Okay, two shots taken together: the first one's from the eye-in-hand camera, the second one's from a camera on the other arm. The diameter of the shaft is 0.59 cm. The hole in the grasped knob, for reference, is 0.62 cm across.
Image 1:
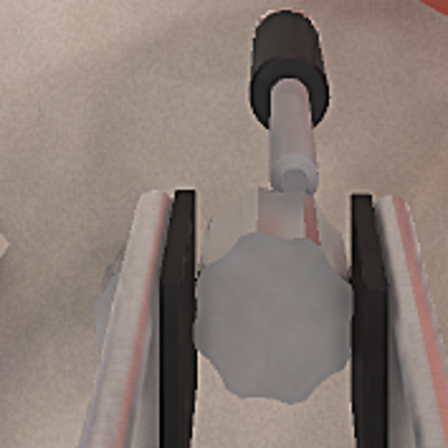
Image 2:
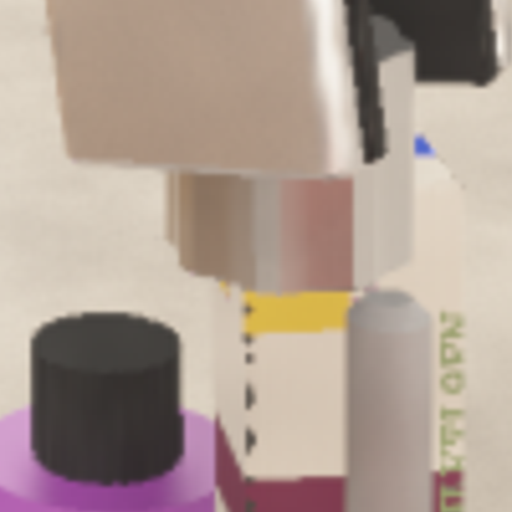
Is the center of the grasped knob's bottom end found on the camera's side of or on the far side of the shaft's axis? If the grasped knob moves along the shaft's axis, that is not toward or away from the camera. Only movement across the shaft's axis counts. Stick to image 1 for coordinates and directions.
Far side

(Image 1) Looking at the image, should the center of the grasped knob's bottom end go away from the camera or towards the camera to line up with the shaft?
Towards
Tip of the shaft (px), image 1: [294, 182]
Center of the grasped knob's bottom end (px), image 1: [273, 261]
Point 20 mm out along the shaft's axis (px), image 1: [298, 243]
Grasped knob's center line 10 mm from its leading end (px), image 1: [273, 296]
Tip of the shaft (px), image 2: [388, 297]
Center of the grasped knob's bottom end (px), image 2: [289, 250]
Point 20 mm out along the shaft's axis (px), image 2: [387, 14]
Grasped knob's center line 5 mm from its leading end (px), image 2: [288, 182]
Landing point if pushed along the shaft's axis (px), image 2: [289, 260]
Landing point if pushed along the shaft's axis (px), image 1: [273, 259]
